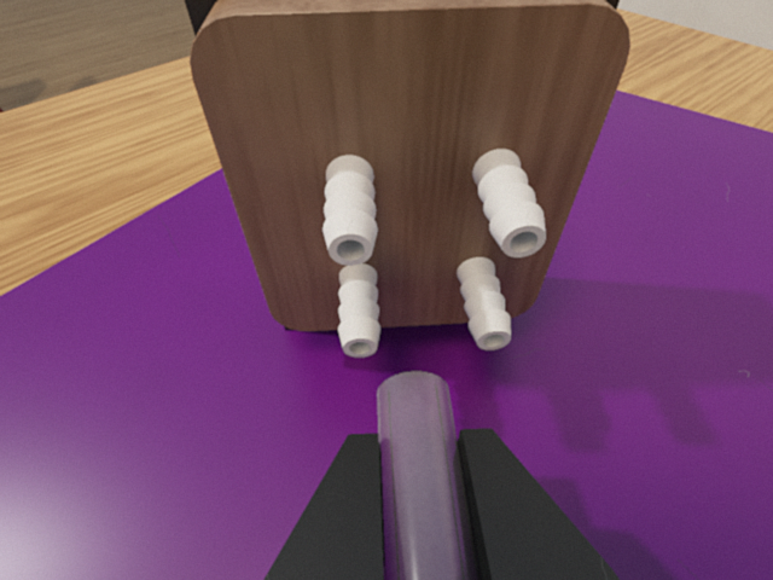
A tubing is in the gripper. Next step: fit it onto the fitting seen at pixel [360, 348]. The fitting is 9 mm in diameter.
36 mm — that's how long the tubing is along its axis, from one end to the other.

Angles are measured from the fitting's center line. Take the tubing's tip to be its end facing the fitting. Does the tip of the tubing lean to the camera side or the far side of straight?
It leans to the far side, by 3.8°.
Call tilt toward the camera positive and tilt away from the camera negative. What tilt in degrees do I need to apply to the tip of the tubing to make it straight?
+3.8°
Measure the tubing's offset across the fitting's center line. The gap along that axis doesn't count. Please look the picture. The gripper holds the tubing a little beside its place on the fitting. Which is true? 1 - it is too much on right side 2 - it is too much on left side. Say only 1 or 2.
1
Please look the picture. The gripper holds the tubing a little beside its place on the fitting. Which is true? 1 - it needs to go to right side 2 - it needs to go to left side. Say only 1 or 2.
2
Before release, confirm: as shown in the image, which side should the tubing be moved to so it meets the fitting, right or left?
Left
